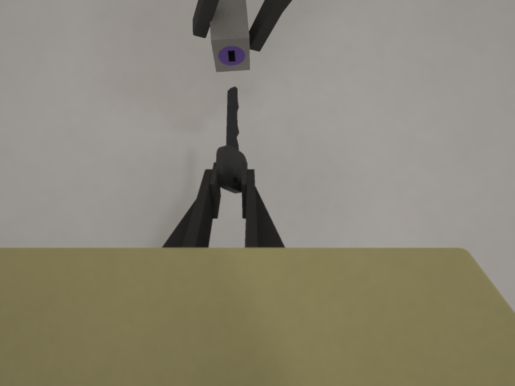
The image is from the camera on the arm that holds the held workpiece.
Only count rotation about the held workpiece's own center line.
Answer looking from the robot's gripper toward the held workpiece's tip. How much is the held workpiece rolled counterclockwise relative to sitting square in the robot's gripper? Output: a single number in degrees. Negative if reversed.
31
